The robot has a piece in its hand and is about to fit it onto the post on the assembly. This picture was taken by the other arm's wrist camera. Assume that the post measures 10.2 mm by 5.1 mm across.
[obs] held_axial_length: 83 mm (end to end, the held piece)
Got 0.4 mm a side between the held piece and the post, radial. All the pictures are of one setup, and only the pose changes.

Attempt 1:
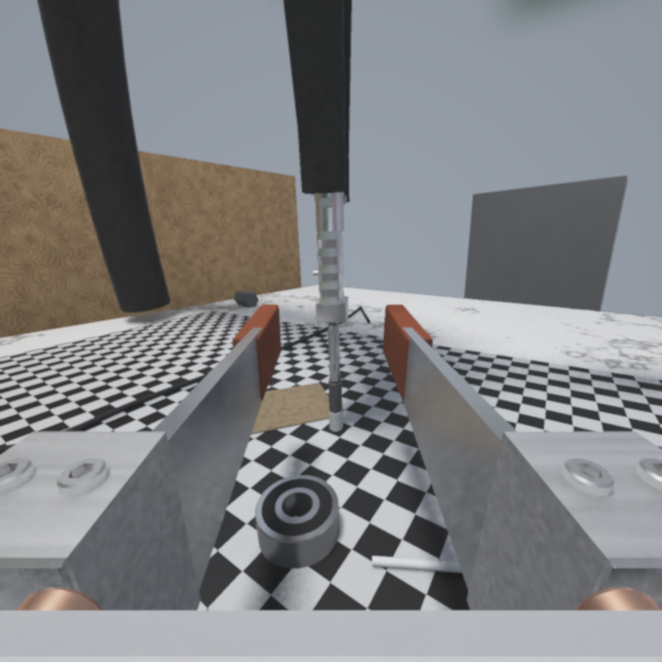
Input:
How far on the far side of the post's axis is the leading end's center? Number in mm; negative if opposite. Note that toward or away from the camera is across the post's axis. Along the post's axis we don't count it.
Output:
0.0
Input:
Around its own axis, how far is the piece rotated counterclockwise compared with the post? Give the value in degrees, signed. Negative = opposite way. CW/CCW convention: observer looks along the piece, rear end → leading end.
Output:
0
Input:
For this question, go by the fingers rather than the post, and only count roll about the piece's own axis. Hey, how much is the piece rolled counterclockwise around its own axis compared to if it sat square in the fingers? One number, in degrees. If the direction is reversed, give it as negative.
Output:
0
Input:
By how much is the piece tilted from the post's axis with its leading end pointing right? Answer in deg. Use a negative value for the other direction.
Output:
0

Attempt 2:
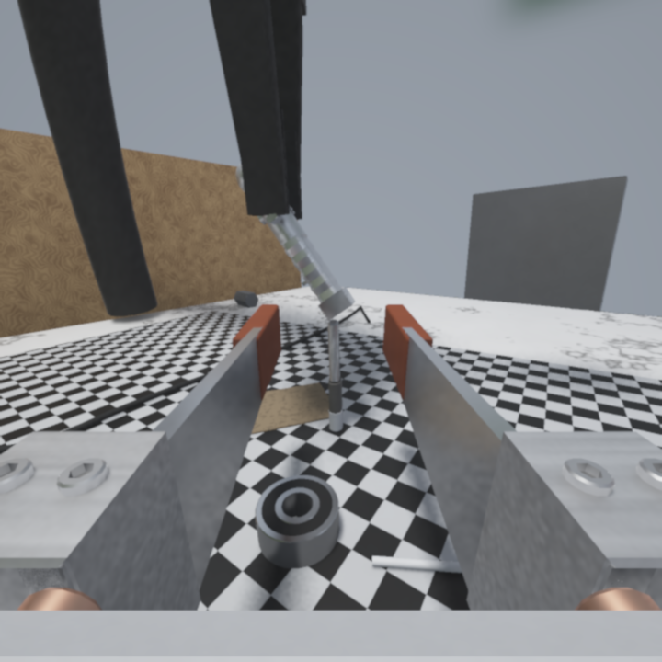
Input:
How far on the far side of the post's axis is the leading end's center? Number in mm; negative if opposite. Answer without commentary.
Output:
2.0
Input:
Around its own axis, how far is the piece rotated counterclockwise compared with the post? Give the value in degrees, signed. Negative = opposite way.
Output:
0
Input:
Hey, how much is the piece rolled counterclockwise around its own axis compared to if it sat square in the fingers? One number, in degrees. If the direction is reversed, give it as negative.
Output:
2
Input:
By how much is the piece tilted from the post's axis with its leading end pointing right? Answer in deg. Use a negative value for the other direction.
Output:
33

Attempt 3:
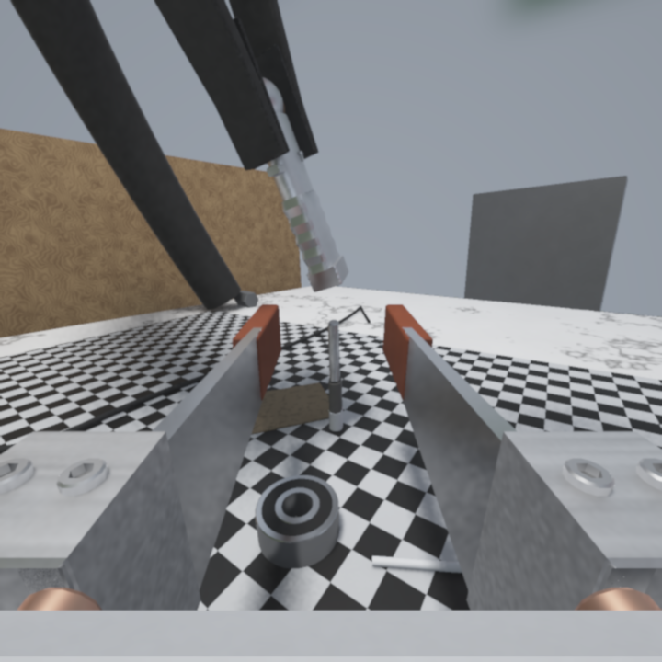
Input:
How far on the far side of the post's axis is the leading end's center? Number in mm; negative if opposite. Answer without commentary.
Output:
0.0
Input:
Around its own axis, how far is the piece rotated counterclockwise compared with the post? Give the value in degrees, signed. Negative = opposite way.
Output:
-9
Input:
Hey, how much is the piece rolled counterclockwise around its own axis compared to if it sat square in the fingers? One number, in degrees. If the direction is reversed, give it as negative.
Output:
4
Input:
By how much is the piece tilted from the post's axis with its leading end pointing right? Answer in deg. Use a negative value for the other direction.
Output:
19

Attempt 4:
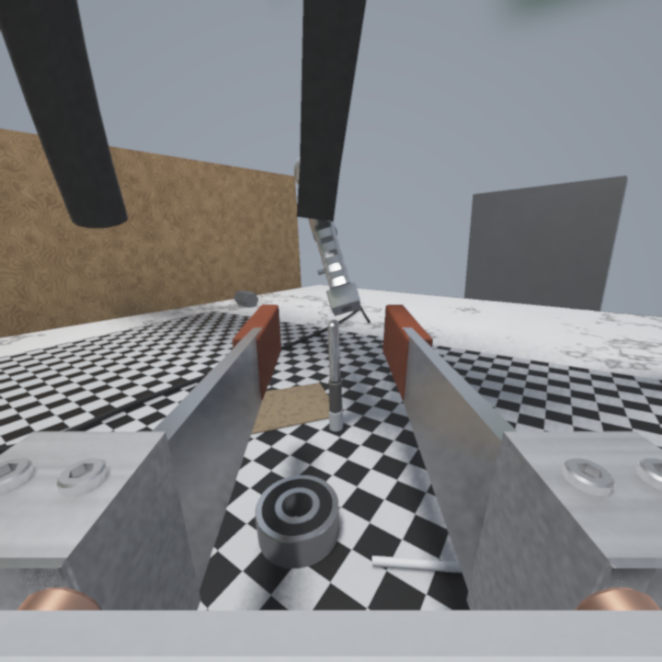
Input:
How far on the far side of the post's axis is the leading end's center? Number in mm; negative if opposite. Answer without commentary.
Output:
0.3
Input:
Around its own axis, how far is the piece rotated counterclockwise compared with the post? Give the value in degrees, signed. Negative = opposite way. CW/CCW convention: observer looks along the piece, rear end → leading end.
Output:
3
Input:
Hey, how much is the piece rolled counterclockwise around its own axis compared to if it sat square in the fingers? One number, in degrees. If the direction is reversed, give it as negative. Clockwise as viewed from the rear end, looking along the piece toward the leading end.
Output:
7
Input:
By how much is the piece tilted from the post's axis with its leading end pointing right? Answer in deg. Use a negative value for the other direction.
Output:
14

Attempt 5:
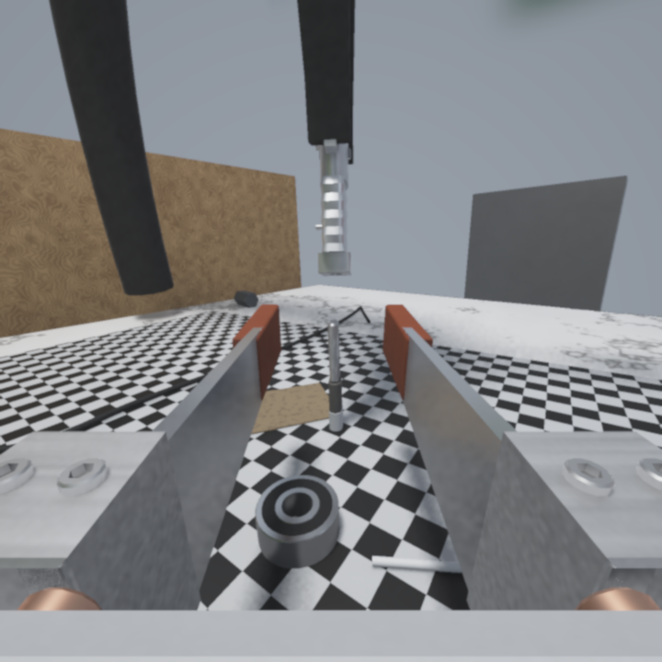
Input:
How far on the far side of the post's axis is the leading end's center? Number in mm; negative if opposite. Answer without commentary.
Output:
-0.2
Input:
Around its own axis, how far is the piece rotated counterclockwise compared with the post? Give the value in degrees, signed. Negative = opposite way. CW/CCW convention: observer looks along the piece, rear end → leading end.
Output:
0
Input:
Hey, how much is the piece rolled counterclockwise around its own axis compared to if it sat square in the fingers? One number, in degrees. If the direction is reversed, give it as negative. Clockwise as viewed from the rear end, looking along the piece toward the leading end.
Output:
0
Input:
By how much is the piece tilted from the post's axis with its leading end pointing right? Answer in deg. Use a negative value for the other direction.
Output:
-1

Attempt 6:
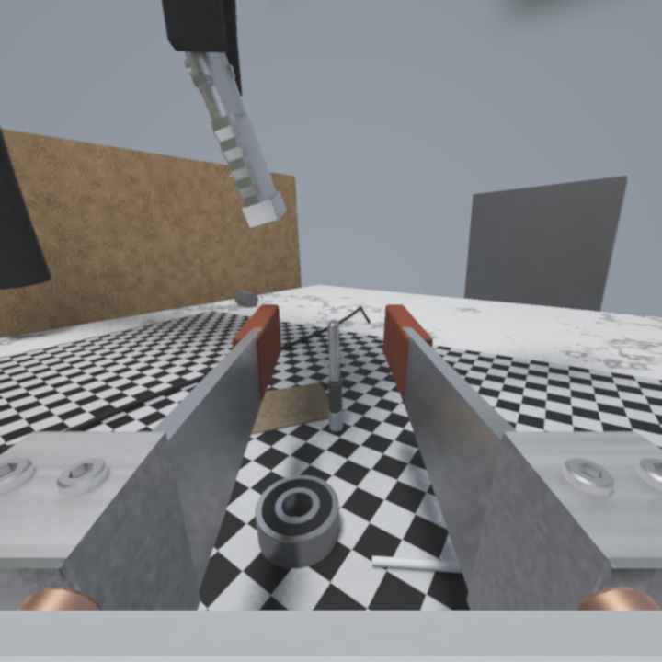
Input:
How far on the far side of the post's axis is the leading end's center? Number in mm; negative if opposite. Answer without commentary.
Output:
6.9
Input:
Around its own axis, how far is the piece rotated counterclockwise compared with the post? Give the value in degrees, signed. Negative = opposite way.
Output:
0
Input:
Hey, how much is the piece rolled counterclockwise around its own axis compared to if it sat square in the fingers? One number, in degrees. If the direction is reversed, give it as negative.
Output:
-14
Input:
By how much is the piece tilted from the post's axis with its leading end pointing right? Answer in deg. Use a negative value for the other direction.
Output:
16
